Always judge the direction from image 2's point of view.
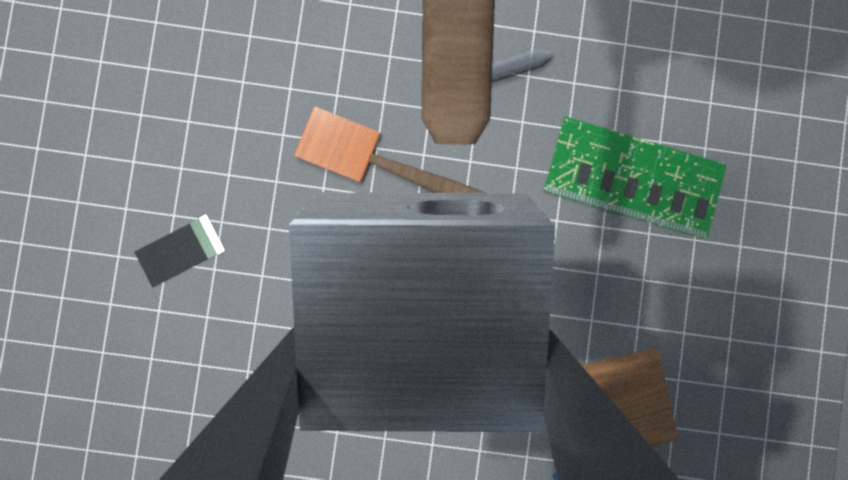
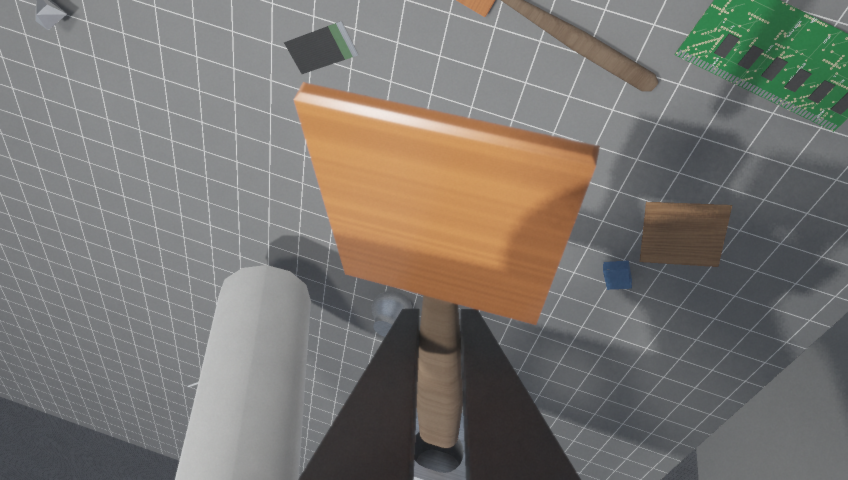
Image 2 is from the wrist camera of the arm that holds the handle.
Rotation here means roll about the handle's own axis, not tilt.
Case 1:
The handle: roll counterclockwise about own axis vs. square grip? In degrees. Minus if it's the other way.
-16
